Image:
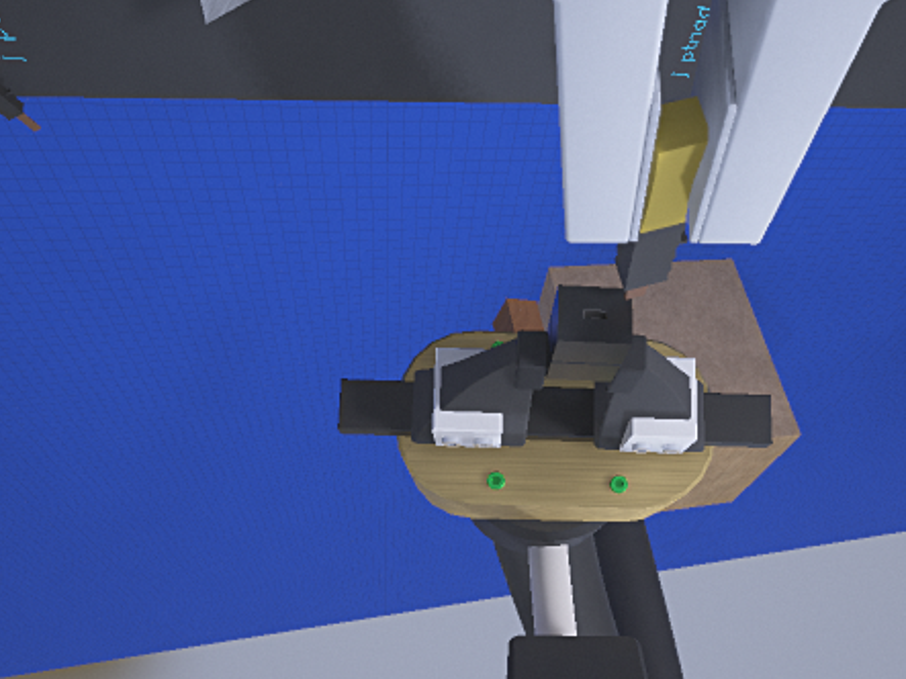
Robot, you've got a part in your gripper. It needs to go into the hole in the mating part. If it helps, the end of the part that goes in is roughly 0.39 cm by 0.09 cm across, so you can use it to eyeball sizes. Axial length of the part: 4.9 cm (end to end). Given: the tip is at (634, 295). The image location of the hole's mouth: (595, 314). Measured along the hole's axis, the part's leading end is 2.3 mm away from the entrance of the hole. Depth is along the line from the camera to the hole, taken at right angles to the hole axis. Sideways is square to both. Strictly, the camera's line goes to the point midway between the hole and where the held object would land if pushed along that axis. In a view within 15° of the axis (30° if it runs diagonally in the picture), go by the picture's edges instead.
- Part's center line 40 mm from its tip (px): (667, 167)
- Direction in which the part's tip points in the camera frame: [0.00, 0.19, 0.98]
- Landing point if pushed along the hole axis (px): (631, 300)

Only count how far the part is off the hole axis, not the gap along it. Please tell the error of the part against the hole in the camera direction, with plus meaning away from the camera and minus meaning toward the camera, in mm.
+5.6 mm

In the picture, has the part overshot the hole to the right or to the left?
It has overshot to the right.

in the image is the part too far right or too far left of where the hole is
too far right

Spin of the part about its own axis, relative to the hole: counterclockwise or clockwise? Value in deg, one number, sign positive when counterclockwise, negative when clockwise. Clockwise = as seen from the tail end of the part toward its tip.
16.1

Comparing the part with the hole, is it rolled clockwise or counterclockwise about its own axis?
Counterclockwise

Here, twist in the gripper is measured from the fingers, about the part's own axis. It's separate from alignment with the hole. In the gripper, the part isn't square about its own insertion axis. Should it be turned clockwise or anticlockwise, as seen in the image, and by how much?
clockwise, 16.1°

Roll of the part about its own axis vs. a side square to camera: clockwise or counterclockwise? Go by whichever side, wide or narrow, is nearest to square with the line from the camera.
Counterclockwise
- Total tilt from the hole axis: 5.6°
